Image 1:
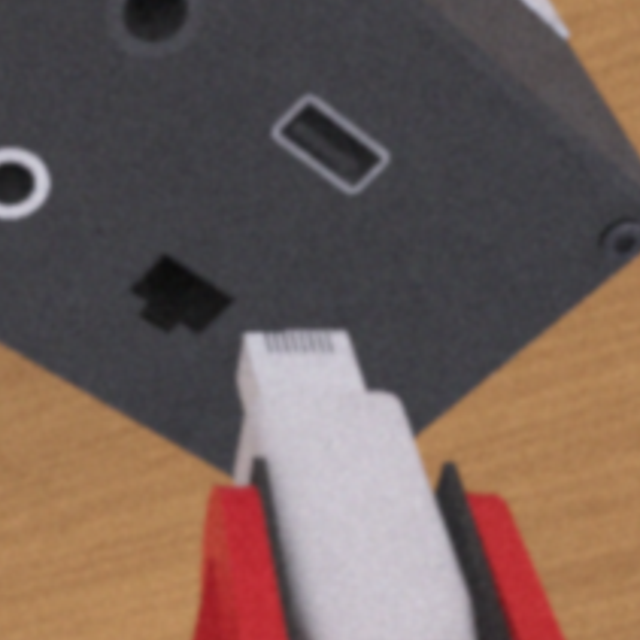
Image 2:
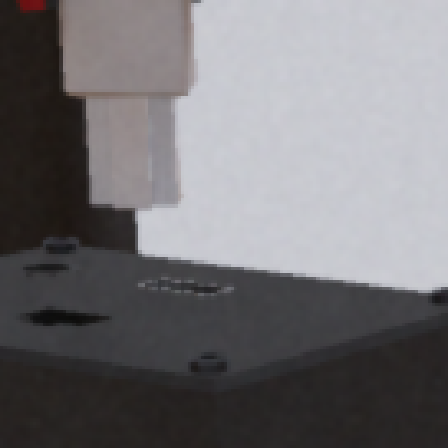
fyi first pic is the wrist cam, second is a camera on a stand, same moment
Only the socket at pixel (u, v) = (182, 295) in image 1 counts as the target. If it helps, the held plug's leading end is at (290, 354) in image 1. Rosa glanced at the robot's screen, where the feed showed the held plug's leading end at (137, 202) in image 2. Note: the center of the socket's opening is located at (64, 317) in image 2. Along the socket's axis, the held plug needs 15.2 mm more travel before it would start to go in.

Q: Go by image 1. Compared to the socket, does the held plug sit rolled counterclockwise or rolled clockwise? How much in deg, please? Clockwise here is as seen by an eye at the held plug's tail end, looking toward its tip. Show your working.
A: Across its tip, its midline runs from (240, 354) to (340, 354)
Matched to the socket, that would run from (254, 331) to (325, 377)
So it's rolled about 36° counterclockwise
Answer: counterclockwise, 36°
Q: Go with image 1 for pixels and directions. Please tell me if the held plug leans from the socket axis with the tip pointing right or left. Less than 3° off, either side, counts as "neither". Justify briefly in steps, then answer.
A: Tip at (290, 354)
30 mm back along its center line: (342, 538)
If it were straight, that would be at (340, 539)
The difference has a component of 2.2 px right
At about 10.07 px/mm, that's 2.2 / 10.07 = 0.2 mm
Its tail end leans asin(0.2 / 30) = 0° that way
Answer: neither
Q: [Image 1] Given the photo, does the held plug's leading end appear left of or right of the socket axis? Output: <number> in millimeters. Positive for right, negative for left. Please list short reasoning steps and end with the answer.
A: Tip at (290, 354), socket at (182, 295)
Gap along the axis ≈ 15.2 mm
Pushed straight in, it lands at (269, 277)
Its miss has a component of 89.1 px right
Scale that way ≈ 8.25 px/mm
Offset = 89.1 / 8.25 = 10.8 mm
Answer: 10.8
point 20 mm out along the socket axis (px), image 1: (203, 399)
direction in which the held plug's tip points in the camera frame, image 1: [-0.06, -0.72, 0.69]
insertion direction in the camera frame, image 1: [-0.05, -0.73, 0.69]
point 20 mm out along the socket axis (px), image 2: (54, 170)
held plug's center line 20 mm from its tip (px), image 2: (129, 52)
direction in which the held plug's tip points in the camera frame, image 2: [-0.01, 0.94, 0.35]
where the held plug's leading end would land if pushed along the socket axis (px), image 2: (143, 312)
